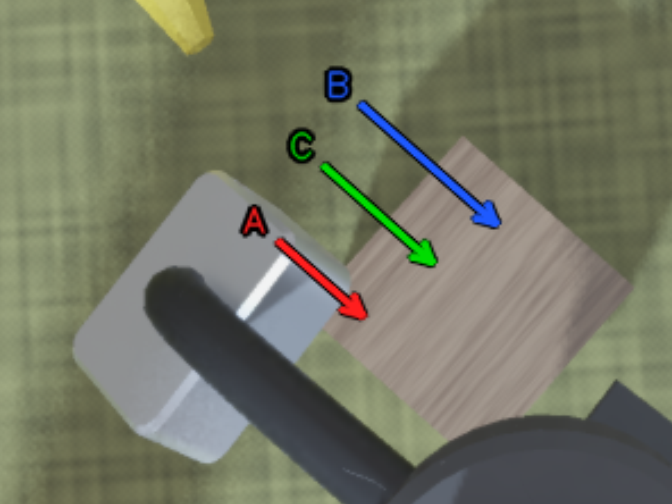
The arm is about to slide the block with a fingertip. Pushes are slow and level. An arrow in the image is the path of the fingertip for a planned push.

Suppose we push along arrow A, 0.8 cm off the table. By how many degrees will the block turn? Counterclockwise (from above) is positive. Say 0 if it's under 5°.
9
